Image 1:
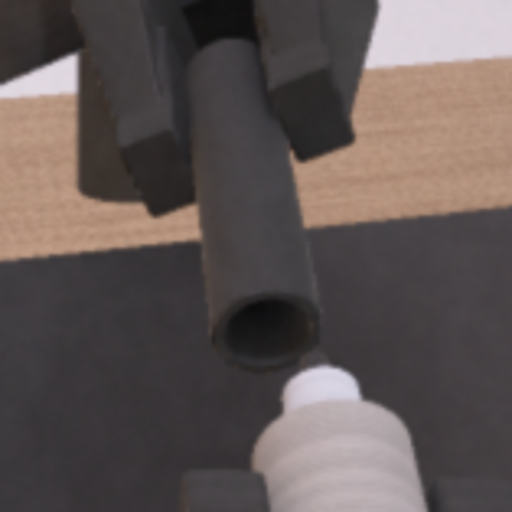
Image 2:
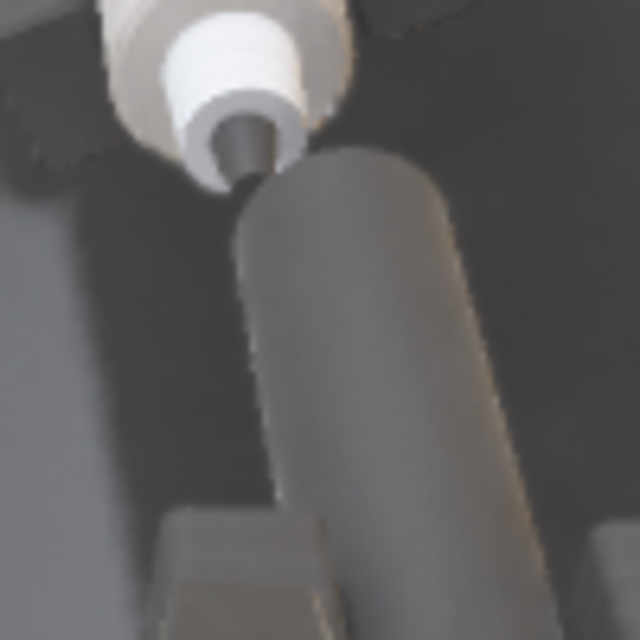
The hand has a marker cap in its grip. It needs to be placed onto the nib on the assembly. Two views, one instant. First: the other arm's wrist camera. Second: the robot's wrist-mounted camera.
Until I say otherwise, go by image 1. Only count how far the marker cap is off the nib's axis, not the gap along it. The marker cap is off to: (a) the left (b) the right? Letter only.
a
